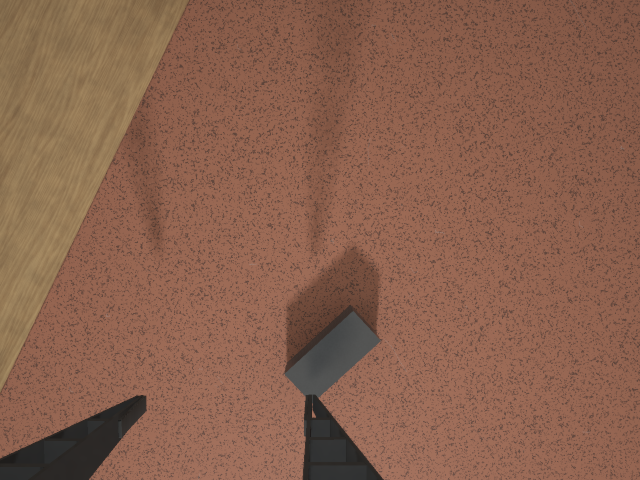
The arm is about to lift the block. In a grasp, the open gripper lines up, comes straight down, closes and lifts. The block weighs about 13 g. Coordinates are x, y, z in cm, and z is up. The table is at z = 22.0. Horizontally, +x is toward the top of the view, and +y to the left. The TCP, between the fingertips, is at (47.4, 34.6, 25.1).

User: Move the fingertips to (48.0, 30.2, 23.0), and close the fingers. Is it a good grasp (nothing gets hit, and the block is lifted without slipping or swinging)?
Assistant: Yes

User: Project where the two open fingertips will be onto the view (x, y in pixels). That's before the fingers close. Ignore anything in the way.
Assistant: (250, 372) and (390, 371)

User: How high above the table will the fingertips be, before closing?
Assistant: 1.0 cm
